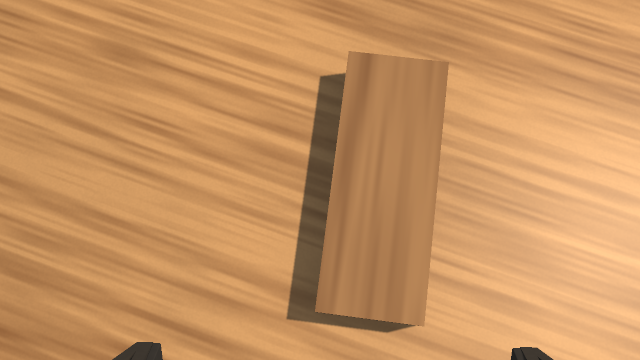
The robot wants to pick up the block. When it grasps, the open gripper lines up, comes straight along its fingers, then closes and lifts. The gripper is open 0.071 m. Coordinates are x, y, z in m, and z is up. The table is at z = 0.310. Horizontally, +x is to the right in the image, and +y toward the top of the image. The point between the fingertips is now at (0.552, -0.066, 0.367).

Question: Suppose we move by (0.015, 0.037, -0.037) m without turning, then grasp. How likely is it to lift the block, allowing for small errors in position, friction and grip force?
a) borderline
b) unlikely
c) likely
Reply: a

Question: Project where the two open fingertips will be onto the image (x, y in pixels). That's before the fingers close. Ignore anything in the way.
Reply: (261, 205) and (521, 207)
